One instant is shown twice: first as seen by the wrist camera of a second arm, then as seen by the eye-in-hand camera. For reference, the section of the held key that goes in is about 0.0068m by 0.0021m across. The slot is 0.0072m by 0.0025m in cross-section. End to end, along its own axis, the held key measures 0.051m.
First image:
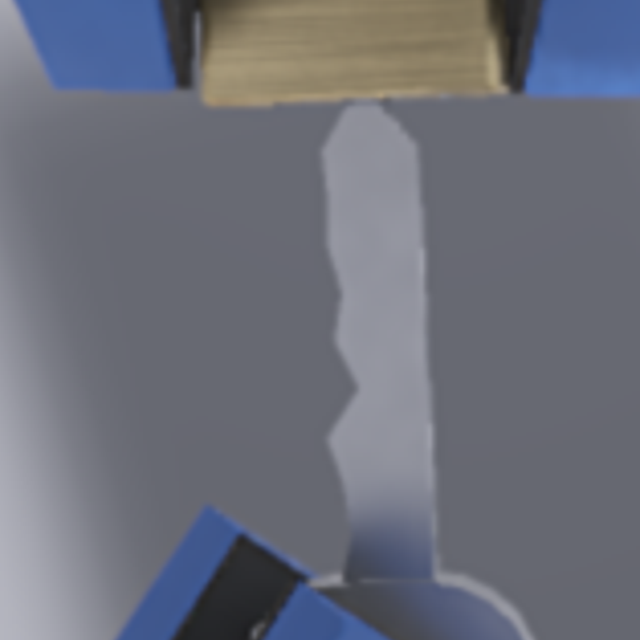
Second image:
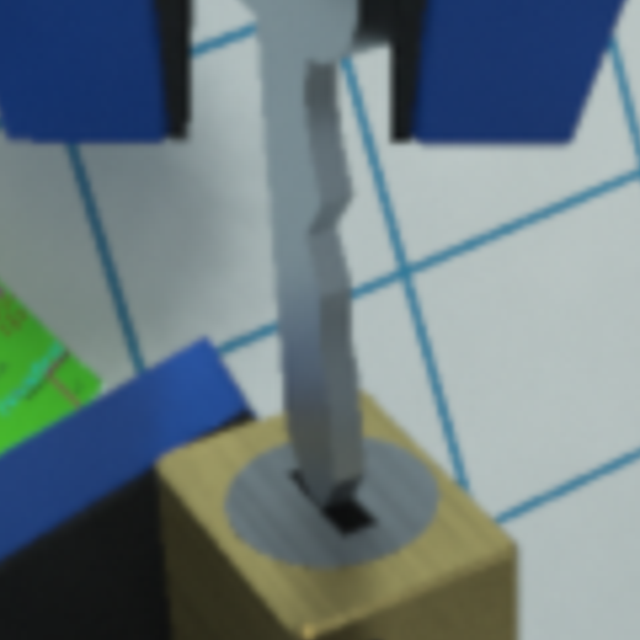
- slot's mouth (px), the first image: (363, 99)
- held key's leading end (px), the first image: (364, 104)
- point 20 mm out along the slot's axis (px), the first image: (377, 397)
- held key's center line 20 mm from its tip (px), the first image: (377, 403)
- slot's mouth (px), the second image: (331, 498)
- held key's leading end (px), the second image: (330, 493)
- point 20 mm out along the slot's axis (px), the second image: (314, 210)
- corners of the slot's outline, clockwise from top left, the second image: (285, 474), (321, 461), (379, 524), (342, 538)
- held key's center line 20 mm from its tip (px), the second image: (311, 205)
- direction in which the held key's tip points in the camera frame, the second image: [0.05, 0.89, 0.44]
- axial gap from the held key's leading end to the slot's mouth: 0.04 cm
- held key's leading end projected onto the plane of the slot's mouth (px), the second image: (330, 498)
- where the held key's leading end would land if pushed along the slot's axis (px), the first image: (364, 99)
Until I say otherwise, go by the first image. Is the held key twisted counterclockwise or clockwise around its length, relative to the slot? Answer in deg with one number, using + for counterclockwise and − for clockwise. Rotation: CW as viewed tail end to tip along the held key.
0.0
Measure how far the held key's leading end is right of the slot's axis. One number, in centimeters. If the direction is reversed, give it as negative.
0.00
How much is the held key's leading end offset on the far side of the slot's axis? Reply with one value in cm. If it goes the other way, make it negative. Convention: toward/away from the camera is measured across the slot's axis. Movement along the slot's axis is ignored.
-0.01
